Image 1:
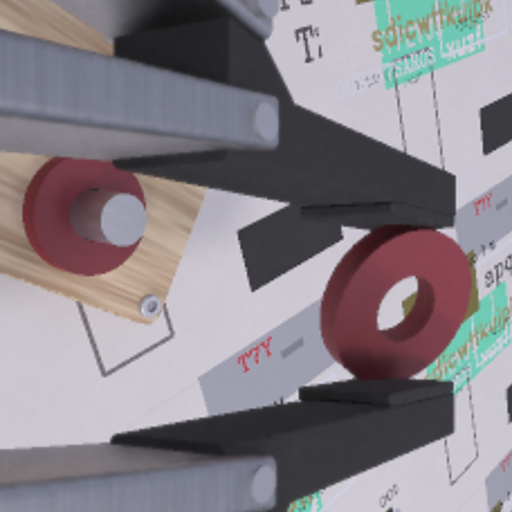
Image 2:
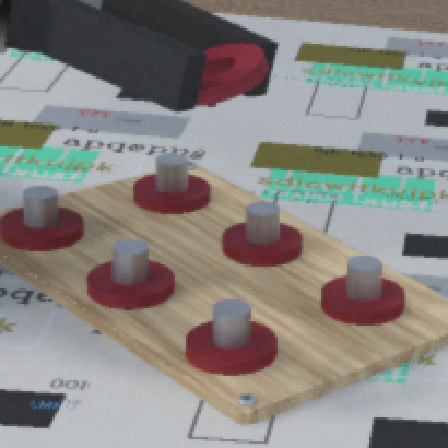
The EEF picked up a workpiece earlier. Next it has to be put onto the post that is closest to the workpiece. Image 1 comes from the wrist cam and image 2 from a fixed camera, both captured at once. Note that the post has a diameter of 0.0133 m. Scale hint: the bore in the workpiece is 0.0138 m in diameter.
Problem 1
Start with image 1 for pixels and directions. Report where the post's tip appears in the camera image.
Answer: [124, 220]
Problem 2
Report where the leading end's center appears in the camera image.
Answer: [389, 298]
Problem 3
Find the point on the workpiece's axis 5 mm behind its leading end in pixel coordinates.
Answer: [404, 308]
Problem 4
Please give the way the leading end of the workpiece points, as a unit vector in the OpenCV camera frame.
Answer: [-0.62, -0.40, 0.68]
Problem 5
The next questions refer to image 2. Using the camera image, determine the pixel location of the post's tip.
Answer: [231, 307]
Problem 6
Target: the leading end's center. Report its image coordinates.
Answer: [221, 82]
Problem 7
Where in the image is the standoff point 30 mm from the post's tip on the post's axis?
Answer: [232, 231]
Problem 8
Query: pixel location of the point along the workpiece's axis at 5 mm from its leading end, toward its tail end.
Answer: [216, 68]
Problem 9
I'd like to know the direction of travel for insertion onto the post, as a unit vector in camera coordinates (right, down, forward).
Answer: [-0.10, 0.89, 0.44]
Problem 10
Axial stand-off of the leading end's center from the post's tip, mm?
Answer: 86.3 mm
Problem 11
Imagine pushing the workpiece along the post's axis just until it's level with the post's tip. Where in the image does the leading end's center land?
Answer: [220, 314]
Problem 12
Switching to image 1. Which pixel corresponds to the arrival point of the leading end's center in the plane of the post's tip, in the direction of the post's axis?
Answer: [120, 244]
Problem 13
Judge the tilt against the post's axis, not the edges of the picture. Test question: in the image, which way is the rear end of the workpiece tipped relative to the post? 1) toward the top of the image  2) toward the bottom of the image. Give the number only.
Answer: 2
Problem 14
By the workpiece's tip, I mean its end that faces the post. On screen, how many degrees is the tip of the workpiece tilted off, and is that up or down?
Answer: 15.5°, up
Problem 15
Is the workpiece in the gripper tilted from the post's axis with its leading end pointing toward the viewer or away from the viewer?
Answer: Away
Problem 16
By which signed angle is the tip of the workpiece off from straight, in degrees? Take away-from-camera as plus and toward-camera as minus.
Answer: +12.2°
